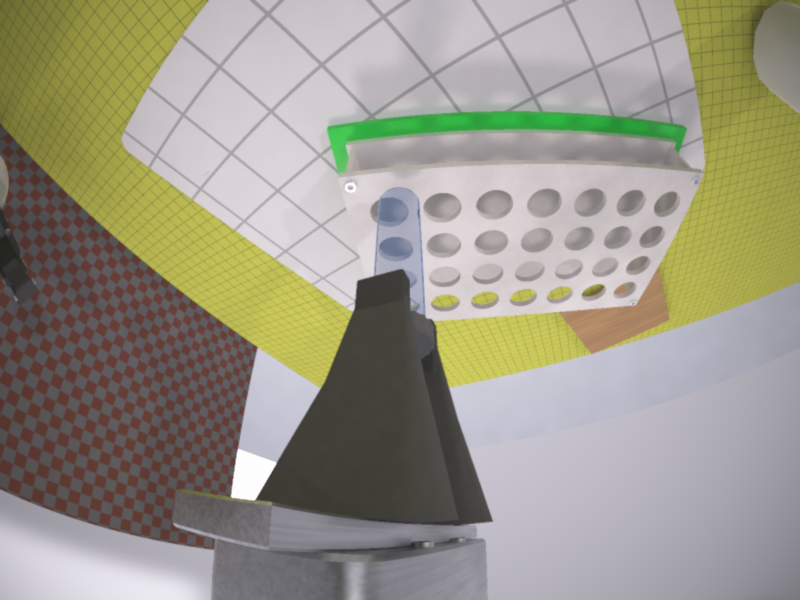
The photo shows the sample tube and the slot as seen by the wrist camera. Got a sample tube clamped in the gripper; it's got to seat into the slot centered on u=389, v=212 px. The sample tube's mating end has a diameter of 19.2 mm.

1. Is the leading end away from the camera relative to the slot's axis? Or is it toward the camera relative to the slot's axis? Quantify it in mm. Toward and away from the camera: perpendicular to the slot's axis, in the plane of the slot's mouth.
toward, 17.6 mm

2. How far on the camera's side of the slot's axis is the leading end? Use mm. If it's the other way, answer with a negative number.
17.6

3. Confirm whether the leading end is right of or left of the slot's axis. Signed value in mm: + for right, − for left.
4.8

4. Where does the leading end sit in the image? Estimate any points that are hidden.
(399, 202)

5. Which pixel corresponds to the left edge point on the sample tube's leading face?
(380, 202)

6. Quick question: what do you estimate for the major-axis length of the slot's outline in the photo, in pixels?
38 px

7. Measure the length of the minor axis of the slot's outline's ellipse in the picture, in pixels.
29 px

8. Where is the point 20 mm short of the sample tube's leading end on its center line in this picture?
(398, 230)

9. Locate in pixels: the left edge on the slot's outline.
(370, 212)

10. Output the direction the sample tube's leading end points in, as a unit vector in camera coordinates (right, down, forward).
[0.00, -0.80, 0.60]

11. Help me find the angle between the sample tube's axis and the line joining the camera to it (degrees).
37.4 degrees

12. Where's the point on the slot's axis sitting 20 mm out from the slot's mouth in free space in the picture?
(388, 237)

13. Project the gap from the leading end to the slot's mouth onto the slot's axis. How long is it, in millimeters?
14.0 mm

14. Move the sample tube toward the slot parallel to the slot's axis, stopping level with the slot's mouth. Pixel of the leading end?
(399, 185)

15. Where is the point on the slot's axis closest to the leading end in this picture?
(388, 229)
